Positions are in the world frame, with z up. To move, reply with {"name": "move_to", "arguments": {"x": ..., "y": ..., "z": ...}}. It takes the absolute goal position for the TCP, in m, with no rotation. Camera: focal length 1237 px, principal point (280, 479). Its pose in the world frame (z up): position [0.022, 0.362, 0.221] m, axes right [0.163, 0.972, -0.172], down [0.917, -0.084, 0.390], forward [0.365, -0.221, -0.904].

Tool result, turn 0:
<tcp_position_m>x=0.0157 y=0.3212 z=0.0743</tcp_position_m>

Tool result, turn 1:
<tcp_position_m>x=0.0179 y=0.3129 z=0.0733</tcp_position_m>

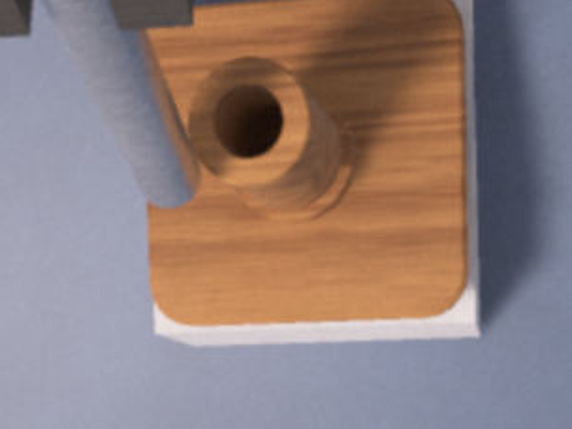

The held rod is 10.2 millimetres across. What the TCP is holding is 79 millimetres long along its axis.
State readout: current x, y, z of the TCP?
x=0.0179 y=0.3129 z=0.0733
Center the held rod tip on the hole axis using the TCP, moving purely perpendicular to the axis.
{"name": "move_to", "arguments": {"x": 0.0102, "y": 0.3254, "z": 0.0706}}
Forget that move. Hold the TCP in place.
{"name": "move_to", "arguments": {"x": 0.0179, "y": 0.3129, "z": 0.0733}}
